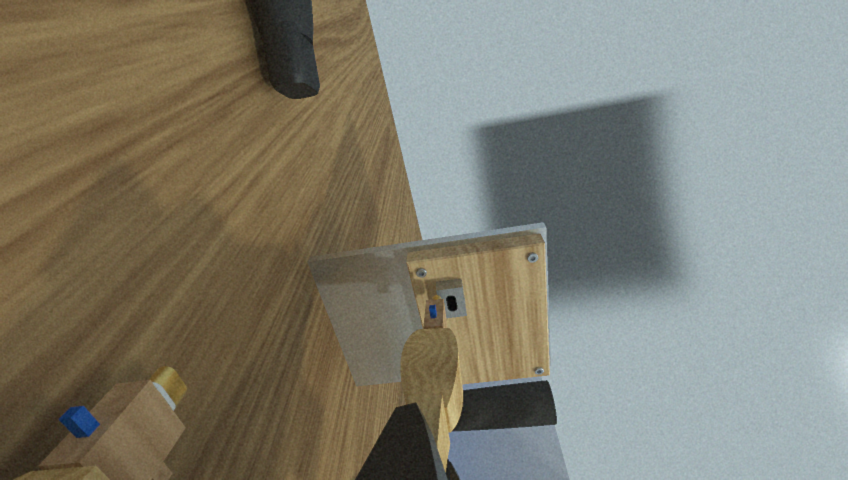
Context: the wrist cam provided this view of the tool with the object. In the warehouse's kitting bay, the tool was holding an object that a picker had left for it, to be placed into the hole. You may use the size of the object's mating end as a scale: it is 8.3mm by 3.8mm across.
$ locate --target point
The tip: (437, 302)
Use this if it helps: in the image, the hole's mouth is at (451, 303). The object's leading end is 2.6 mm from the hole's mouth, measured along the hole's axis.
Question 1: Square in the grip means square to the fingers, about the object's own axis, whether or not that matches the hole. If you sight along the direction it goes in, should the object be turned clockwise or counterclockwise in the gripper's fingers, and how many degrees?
Counterclockwise, 13.7 degrees

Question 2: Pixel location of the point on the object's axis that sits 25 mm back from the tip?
(434, 347)

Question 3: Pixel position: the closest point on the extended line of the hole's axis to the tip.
(452, 307)

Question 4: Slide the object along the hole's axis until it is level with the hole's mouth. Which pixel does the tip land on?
(437, 298)

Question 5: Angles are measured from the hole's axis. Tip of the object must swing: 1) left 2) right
1

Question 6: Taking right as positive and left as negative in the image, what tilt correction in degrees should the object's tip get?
-2.1°

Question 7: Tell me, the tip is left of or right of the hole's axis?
left

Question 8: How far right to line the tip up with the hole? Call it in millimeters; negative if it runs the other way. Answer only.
6.0

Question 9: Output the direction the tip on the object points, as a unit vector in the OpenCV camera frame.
[0.06, -0.50, 0.87]

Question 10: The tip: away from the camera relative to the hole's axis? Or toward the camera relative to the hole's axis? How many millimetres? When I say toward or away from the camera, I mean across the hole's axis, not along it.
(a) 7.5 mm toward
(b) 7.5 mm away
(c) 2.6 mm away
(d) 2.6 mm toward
d
